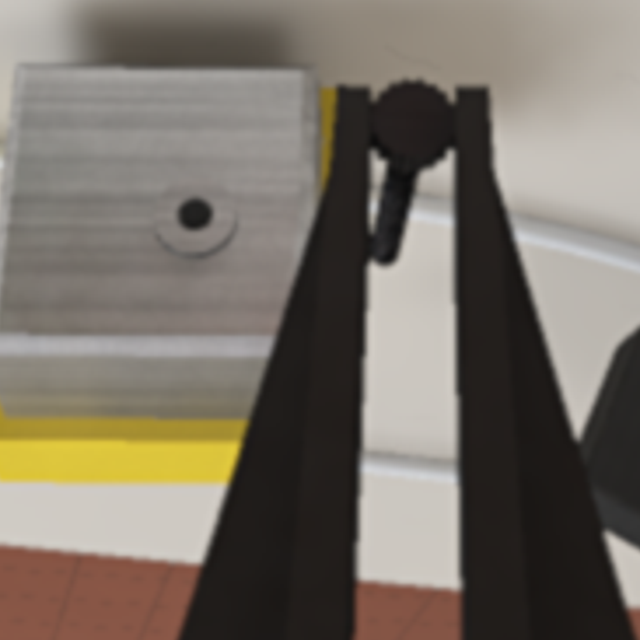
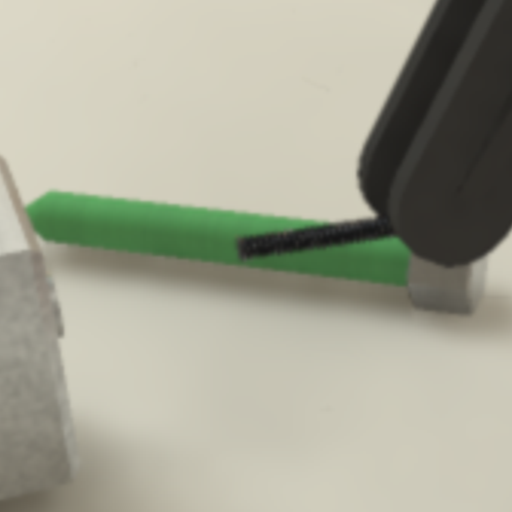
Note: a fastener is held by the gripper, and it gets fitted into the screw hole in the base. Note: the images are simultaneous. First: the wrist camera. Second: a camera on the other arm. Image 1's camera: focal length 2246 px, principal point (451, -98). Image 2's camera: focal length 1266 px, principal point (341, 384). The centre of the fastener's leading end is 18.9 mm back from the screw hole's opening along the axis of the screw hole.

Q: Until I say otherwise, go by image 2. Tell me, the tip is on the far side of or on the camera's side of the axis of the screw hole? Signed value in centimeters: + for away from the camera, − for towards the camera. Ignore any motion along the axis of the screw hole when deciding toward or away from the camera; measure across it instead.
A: -2.3
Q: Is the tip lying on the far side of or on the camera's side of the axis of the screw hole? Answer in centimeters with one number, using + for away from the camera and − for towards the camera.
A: -2.3
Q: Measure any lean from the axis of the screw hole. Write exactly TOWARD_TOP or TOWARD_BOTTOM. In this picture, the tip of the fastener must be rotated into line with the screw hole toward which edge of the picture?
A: TOWARD_BOTTOM
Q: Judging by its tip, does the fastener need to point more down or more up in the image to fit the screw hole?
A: down
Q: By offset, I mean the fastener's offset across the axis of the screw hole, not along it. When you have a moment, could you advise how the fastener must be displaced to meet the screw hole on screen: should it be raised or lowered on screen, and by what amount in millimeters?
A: Lowered, 2 mm
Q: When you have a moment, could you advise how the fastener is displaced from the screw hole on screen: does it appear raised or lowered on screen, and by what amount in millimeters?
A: Raised, 2 mm
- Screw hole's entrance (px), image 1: (195, 214)
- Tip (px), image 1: (384, 253)
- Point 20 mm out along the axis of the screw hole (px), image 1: (178, 119)
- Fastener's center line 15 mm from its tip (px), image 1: (400, 178)
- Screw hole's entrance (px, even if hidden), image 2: (56, 304)
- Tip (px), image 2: (238, 249)
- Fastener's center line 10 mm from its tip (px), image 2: (325, 236)
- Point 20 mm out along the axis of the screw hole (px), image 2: (211, 273)
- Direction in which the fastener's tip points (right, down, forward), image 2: [-0.97, 0.17, -0.20]
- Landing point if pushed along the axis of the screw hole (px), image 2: (69, 282)
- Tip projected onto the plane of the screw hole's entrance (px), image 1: (385, 335)
